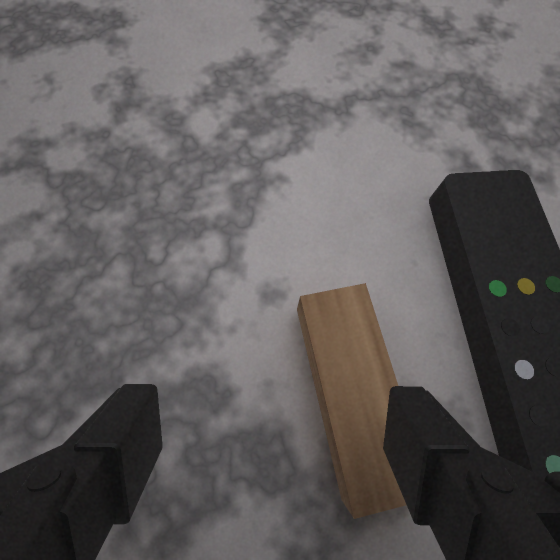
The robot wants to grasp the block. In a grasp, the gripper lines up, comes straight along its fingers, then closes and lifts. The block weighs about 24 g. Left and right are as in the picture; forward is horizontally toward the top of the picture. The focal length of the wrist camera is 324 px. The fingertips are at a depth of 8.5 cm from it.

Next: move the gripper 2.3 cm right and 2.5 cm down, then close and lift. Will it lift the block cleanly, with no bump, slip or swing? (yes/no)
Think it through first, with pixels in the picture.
Open fingertips: (255, 413) and (430, 414)
Their height above the table: 2.3 cm
Way in: clear.
The fingers overlap it by 0.3 cm from their tips.
Width at the pads: 2.6 cm
Once gripped, the pads press on it about 5° from head-on.
Weight: about 24 g
Center of mass: (354, 387)
The pads can hold that.
Answer: yes

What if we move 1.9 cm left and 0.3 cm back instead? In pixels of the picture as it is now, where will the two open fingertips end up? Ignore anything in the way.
(85, 430) and (314, 431)

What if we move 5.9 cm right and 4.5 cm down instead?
(349, 411) and (498, 412)

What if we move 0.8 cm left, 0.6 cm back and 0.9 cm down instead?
(137, 438) and (348, 440)
